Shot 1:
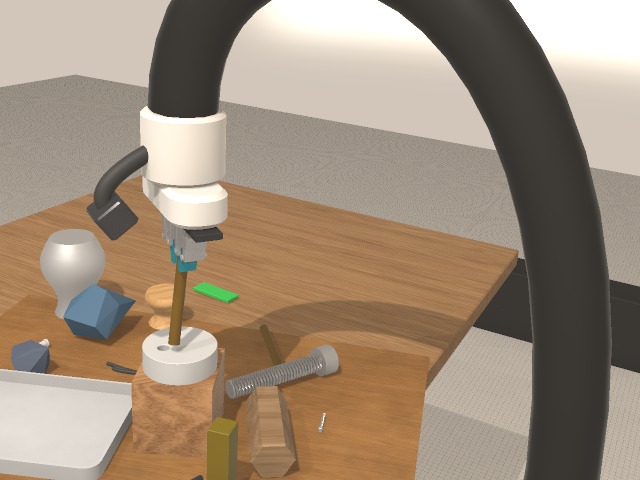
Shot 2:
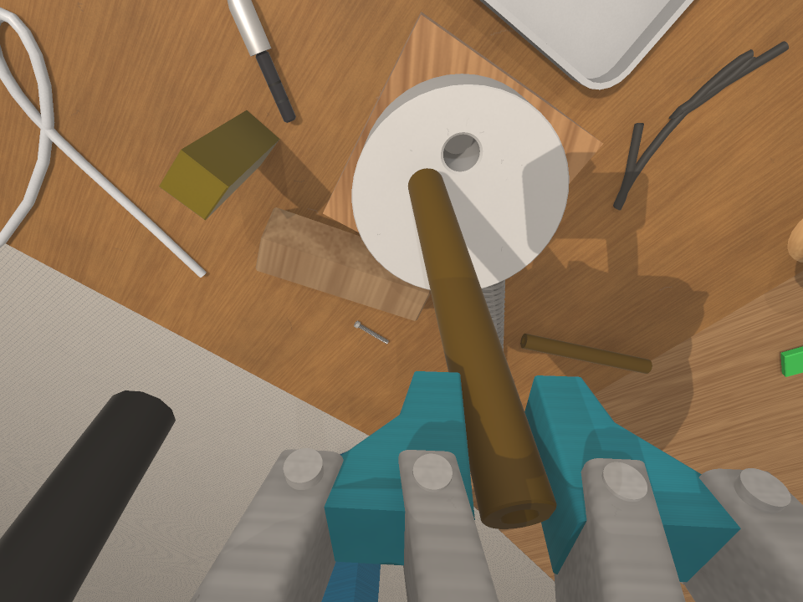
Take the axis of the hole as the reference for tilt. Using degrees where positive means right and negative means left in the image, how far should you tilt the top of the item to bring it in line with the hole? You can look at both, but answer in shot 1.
-6.0°
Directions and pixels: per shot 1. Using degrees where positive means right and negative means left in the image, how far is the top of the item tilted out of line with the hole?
6.0°
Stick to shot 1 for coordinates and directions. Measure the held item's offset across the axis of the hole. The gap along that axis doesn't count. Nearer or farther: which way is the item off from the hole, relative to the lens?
Nearer
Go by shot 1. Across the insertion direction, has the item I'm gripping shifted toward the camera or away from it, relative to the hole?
It has shifted toward the camera.
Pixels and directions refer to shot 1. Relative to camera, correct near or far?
Far
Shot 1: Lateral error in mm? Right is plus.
9.0 mm
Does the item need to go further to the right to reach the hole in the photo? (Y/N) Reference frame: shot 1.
N
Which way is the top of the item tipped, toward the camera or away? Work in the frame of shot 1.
away
